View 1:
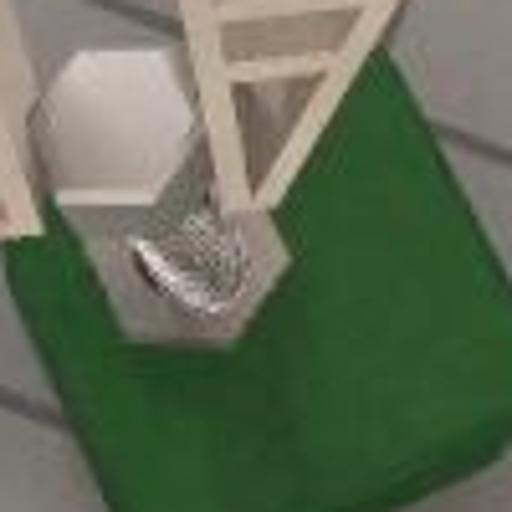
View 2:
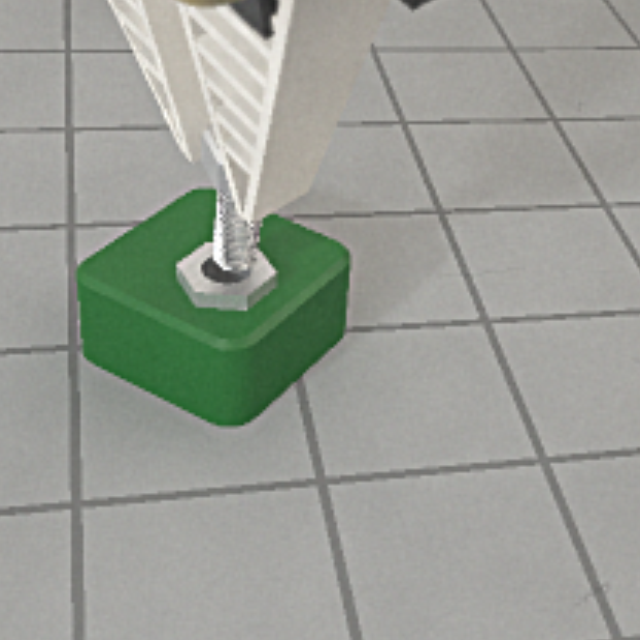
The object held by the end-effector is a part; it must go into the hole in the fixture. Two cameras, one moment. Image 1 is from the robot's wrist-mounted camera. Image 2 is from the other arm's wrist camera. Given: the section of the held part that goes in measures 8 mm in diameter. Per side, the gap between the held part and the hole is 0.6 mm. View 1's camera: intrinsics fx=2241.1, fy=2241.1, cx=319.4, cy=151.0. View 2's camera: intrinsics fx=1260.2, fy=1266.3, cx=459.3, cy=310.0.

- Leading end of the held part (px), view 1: [205, 271]
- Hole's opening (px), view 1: [187, 249]
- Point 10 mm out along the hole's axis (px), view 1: [191, 211]
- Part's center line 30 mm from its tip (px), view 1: [112, 122]
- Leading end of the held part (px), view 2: [234, 255]
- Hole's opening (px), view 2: [226, 268]
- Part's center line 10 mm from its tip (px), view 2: [238, 219]
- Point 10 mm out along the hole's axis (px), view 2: [227, 221]
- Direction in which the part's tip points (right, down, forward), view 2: [-0.21, 0.59, 0.78]
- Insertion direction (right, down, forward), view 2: [-0.12, 0.79, 0.60]
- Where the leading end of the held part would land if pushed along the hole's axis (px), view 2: [234, 260]
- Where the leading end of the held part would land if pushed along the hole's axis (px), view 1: [205, 275]
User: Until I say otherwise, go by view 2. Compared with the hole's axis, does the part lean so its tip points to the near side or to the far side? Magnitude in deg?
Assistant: Far side, 15.6 degrees
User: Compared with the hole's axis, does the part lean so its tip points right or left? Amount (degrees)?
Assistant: Left, 3.4 degrees
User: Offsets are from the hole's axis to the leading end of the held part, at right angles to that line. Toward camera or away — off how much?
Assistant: 2 mm away from the camera.
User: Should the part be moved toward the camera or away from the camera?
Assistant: toward the camera
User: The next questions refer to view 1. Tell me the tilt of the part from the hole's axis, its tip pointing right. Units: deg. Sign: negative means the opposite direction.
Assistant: 15.7
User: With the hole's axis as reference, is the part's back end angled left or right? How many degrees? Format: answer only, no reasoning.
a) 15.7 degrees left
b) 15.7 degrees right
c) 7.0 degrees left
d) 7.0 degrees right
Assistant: a
